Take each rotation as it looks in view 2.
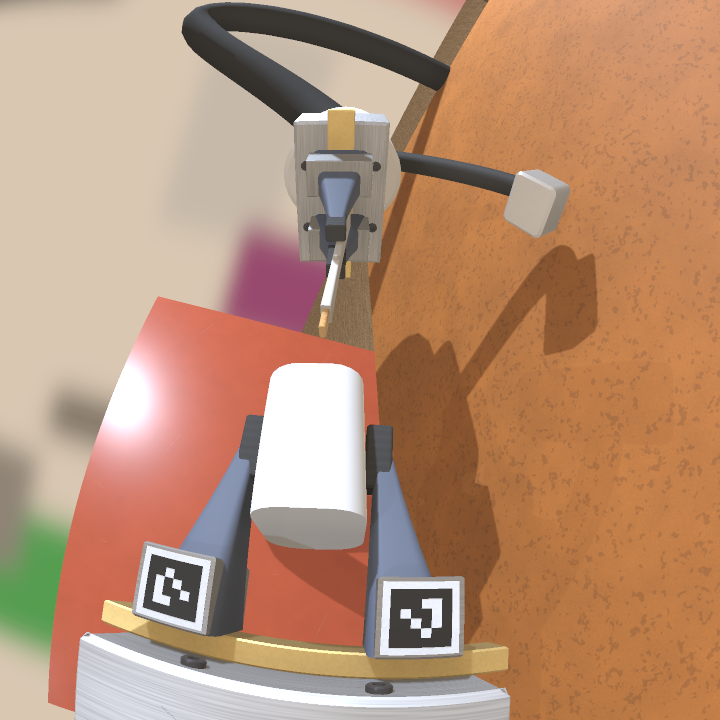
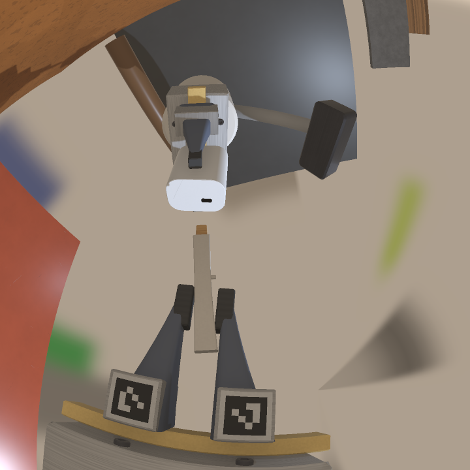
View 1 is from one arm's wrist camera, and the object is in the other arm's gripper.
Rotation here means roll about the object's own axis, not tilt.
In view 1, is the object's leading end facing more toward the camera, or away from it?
Toward
